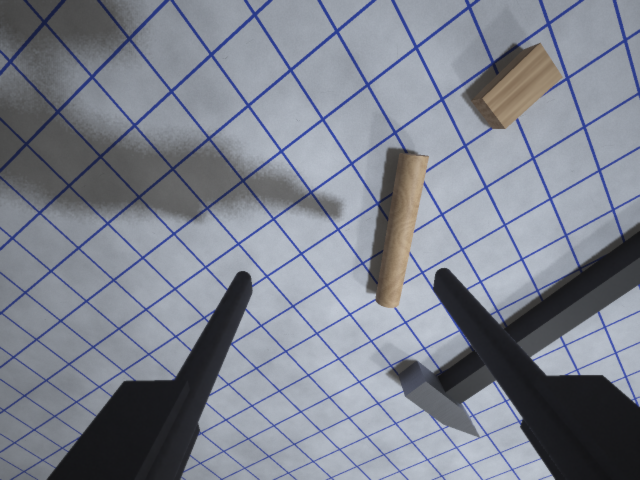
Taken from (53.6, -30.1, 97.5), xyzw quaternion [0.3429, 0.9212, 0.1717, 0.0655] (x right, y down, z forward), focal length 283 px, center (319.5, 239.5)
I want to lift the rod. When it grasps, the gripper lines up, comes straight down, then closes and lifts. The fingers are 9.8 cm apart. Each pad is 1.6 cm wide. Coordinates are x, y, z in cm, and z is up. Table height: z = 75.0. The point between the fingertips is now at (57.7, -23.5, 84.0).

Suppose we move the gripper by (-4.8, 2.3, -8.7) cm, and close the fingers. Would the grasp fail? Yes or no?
No

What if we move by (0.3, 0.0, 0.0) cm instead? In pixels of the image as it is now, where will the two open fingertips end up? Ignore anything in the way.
(248, 287) and (428, 285)

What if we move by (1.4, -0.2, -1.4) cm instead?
(238, 282) and (402, 280)

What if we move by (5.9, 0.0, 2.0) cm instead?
(165, 367) and (351, 364)

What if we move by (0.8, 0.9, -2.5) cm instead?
(262, 280) and (416, 277)

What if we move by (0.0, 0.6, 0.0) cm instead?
(260, 291) and (440, 288)

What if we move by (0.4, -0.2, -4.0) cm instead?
(259, 255) and (405, 252)

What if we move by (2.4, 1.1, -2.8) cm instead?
(248, 294) and (396, 291)

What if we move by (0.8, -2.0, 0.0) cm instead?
(215, 266) and (400, 263)
